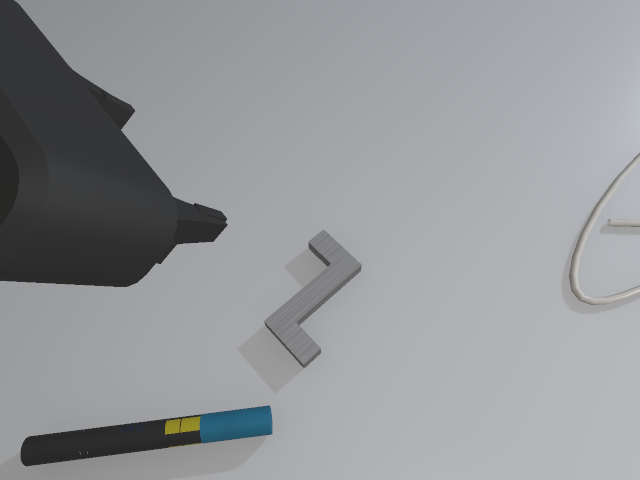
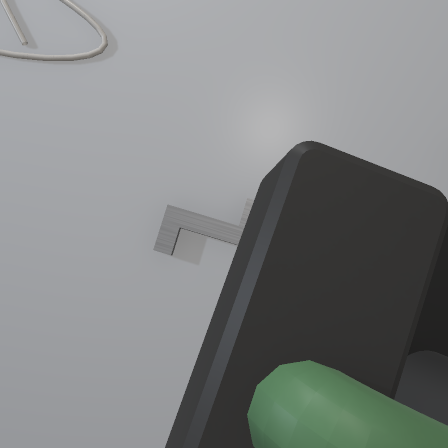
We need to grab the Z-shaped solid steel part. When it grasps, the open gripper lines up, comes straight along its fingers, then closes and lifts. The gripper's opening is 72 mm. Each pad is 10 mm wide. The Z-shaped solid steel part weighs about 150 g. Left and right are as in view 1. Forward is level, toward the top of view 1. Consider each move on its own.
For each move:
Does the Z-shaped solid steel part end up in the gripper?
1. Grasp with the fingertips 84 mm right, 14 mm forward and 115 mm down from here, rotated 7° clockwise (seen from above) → No.
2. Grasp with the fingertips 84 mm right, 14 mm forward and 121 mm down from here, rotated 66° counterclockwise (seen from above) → No.
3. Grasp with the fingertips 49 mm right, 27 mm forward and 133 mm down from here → No.
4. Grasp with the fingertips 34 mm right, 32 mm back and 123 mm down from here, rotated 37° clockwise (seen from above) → No.
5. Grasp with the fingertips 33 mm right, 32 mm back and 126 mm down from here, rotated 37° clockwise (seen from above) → No.
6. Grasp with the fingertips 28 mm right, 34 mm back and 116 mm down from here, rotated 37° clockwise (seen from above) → No.
